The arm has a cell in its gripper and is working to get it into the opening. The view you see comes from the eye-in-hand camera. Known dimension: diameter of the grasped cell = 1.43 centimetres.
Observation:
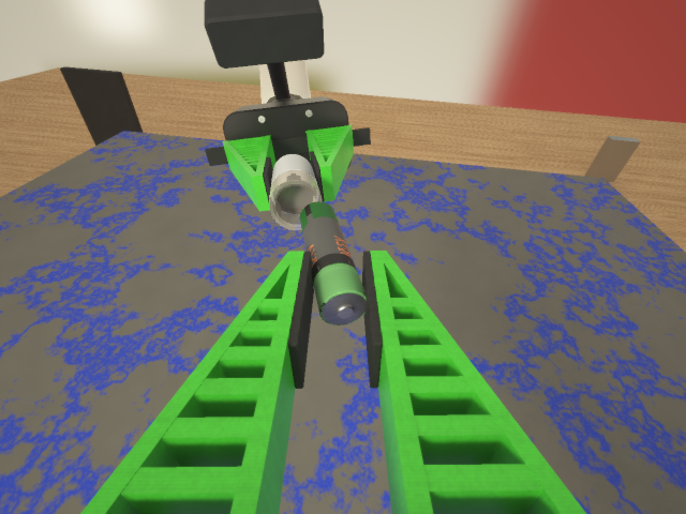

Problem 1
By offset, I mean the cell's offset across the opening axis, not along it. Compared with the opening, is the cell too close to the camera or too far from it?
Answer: Too far
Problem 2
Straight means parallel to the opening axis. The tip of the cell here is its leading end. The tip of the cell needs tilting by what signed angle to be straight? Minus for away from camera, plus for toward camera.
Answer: -10°
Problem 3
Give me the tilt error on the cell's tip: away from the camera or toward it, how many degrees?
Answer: Toward the camera, 10°
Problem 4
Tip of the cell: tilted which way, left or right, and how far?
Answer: 2° to the left
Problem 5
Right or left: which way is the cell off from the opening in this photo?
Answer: It's off to the right.
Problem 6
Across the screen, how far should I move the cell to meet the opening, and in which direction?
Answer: 7.7 mm to the left
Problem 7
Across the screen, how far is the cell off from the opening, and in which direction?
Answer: 7.7 mm to the right
